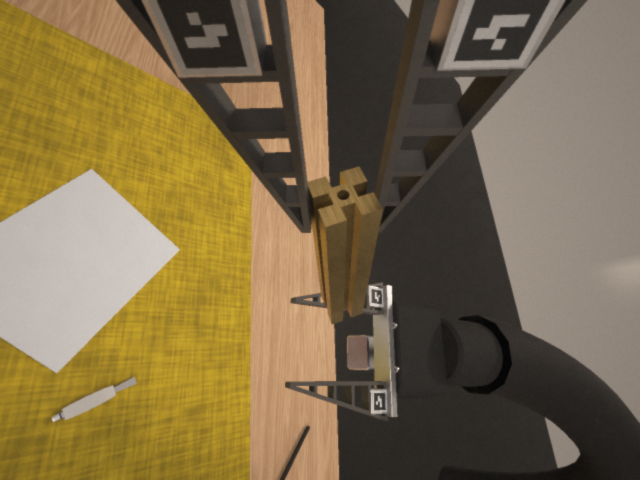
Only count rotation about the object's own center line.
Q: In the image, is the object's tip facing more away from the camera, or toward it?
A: away

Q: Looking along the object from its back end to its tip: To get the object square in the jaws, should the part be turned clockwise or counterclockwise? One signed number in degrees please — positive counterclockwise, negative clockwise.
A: -20
